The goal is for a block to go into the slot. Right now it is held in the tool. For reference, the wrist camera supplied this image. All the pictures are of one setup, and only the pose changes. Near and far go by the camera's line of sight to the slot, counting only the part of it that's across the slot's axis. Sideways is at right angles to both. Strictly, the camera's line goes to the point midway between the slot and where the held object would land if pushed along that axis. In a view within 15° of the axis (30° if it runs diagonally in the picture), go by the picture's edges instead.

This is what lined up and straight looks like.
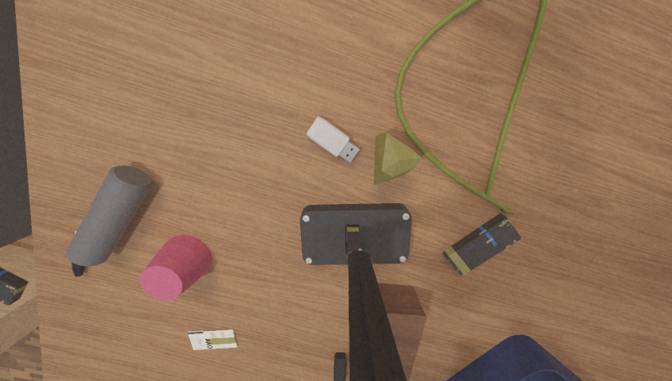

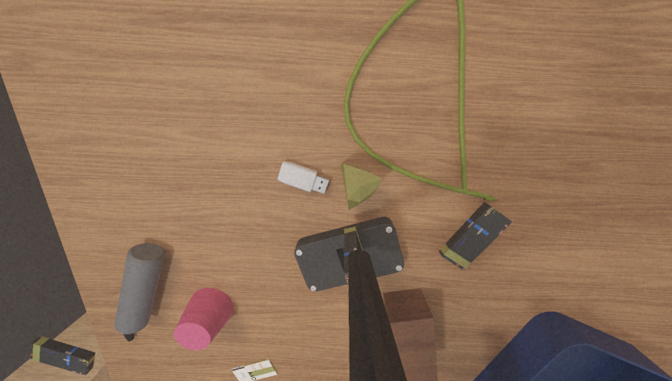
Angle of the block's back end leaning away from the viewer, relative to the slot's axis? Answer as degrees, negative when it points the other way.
0

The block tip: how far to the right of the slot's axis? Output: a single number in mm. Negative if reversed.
7.6

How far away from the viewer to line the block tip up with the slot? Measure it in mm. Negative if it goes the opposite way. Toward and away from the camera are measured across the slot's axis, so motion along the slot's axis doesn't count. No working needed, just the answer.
23.9
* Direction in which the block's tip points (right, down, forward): [0.03, -0.32, 0.95]

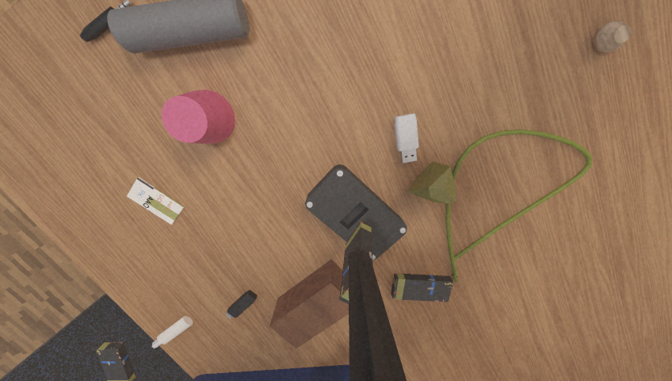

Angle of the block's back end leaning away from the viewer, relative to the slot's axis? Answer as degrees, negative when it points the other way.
4

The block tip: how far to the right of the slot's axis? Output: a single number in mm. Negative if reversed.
0.7

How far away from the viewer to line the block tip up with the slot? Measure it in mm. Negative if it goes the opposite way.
-5.2
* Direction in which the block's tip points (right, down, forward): [0.10, -0.41, 0.91]

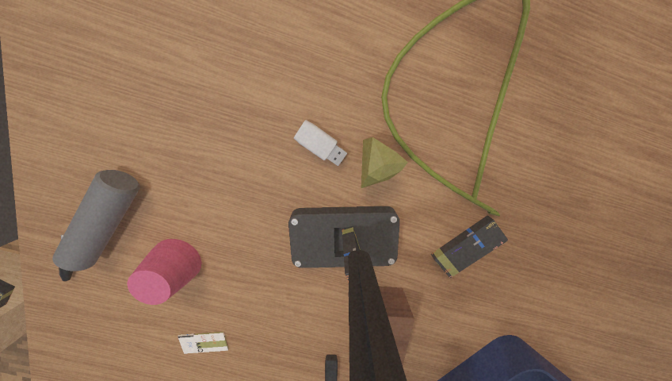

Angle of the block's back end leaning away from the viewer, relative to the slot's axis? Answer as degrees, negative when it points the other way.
-1

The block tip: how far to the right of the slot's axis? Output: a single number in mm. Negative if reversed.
9.1

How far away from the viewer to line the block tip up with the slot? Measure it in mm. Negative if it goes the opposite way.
0.9
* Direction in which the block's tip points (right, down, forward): [-0.01, -0.30, 0.95]

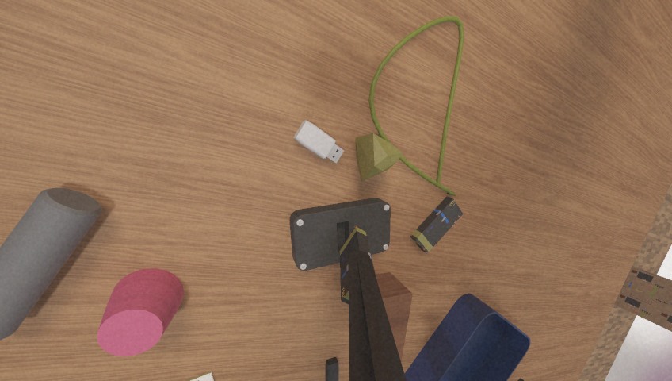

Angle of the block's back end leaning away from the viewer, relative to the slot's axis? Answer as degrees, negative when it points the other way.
-12

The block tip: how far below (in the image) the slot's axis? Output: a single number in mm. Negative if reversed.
-3.7

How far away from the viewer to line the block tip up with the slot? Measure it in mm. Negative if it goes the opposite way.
-0.6
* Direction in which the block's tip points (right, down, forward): [0.00, -0.32, 0.95]

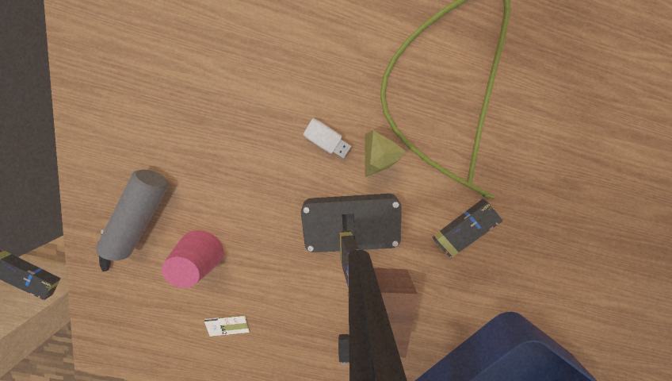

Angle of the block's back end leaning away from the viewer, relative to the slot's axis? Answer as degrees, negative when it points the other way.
-5

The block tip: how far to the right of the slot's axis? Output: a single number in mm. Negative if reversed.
-4.3

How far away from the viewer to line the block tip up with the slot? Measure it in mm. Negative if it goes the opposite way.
-3.1
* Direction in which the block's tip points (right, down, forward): [-0.13, -0.22, 0.97]

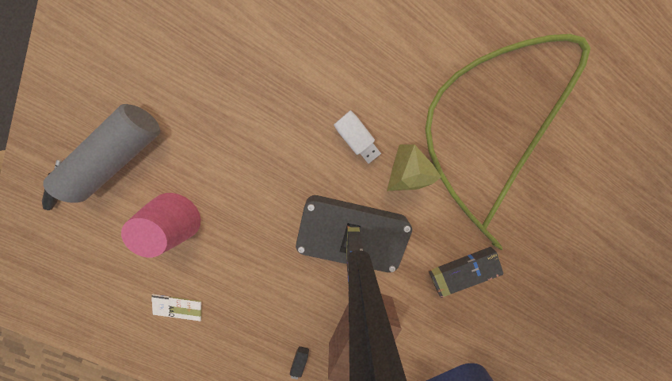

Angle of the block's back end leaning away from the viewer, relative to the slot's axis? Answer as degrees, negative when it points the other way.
0

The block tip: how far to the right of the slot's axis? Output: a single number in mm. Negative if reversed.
2.0

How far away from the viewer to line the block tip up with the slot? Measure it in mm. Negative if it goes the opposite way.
-0.8
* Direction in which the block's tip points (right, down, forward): [0.00, -0.32, 0.95]

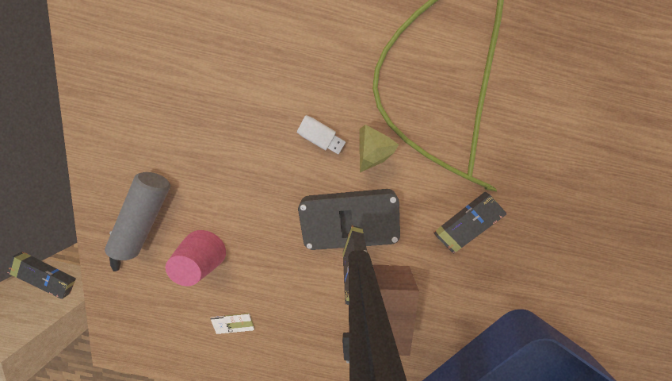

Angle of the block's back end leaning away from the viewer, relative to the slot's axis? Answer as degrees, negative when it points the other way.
0

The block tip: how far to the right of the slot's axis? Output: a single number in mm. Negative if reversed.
4.7

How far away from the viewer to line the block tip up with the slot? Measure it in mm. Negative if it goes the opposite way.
-2.5
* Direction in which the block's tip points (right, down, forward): [0.00, -0.32, 0.95]
